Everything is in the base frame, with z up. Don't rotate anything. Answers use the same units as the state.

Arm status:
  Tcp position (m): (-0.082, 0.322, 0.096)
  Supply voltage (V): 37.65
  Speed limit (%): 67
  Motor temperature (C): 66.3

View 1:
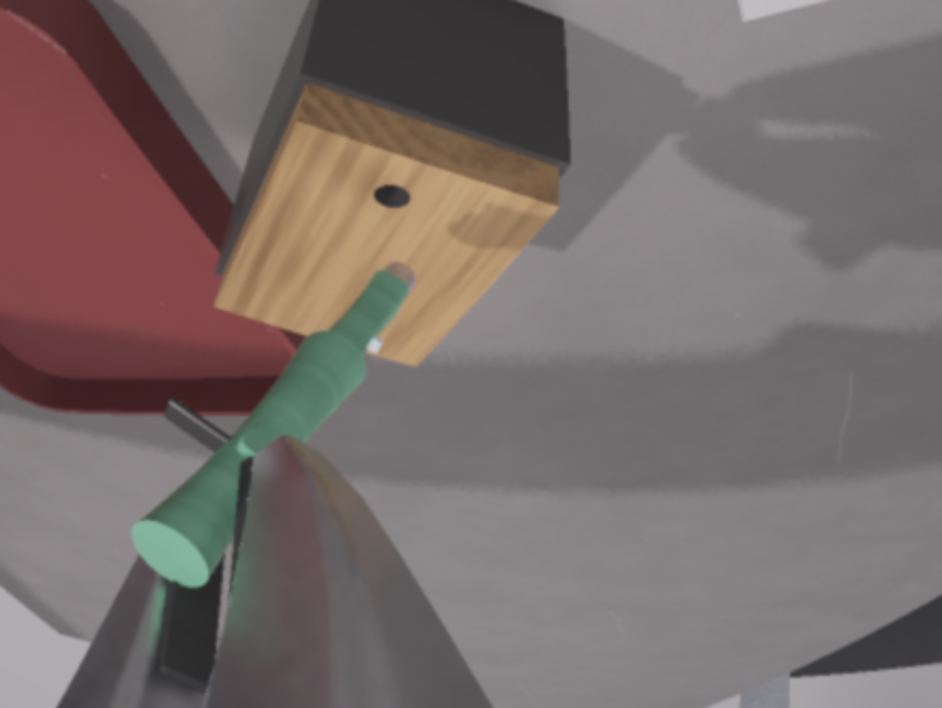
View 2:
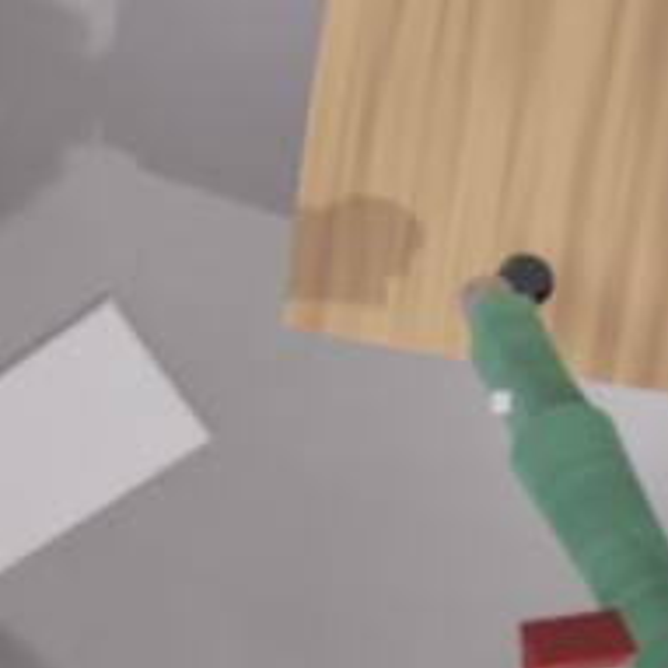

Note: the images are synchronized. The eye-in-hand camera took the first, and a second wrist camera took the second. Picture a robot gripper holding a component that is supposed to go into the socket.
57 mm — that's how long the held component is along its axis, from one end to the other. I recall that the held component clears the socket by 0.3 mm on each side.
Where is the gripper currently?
(-0.082, 0.322, 0.096)

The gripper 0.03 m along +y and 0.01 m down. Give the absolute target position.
(-0.082, 0.352, 0.086)
